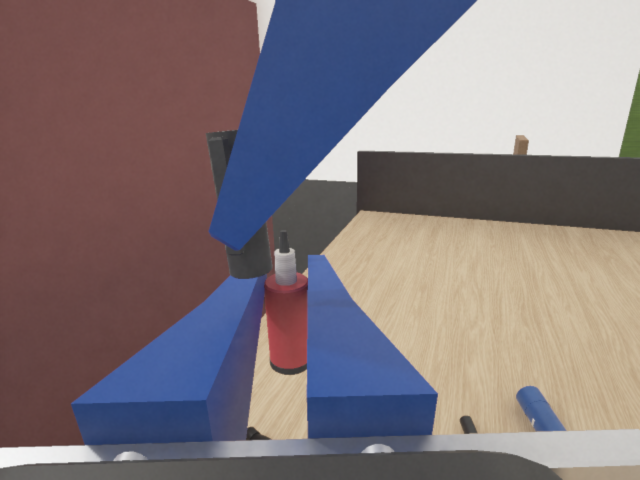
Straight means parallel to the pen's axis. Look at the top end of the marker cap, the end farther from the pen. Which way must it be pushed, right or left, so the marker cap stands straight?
Right
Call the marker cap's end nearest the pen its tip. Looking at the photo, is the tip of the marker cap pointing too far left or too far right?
It's pointing too far right.
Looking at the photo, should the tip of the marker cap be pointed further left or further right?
It should be pointed further left.
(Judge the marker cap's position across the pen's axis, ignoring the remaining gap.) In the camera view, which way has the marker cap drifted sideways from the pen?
To the left
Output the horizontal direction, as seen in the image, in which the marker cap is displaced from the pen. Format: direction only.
left
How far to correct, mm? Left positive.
-9.2 mm
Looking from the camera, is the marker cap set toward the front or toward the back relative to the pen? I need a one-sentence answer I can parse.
It is set toward the front.
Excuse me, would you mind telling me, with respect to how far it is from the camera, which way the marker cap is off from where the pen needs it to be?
Too near the camera
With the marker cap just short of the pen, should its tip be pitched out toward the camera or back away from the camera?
Back away from the camera
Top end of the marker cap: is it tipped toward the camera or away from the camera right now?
away
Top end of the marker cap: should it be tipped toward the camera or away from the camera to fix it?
toward
